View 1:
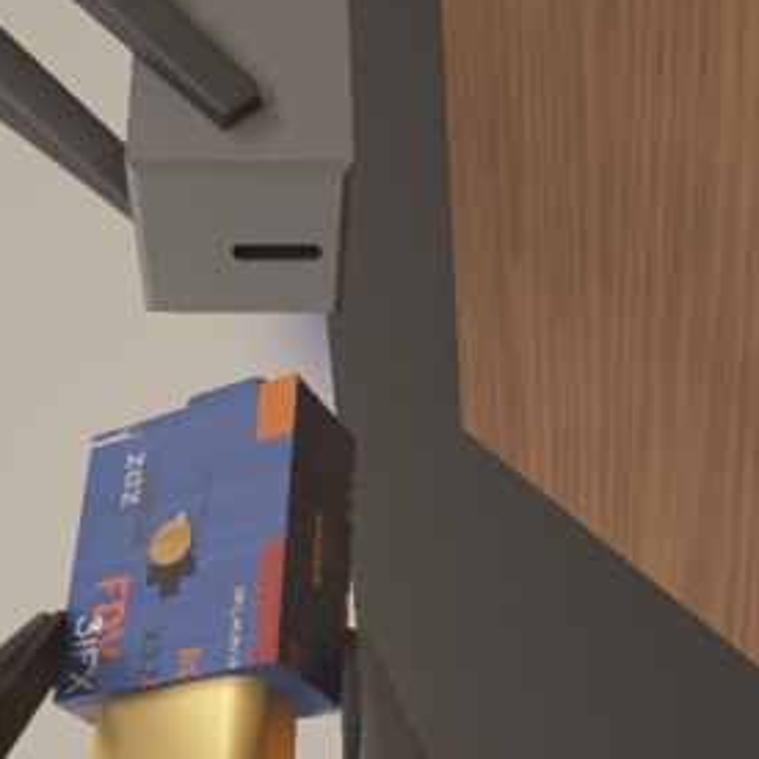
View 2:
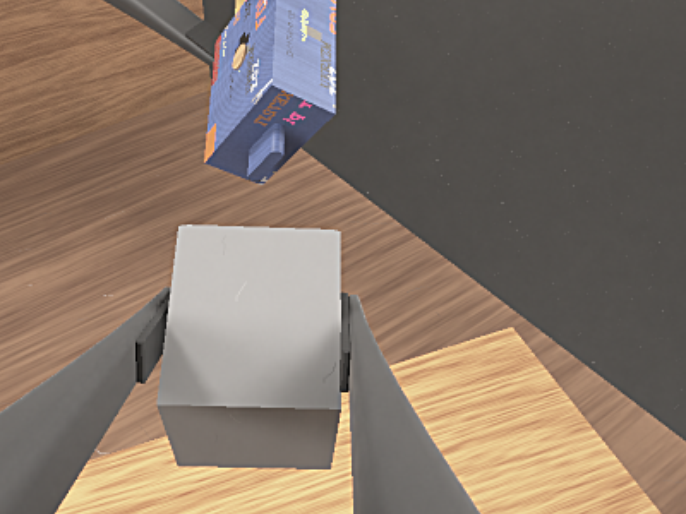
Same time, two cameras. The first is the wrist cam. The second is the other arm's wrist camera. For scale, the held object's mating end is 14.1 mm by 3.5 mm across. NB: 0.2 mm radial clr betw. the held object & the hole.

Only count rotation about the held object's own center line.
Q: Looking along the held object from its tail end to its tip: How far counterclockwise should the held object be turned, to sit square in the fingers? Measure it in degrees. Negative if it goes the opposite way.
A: -31
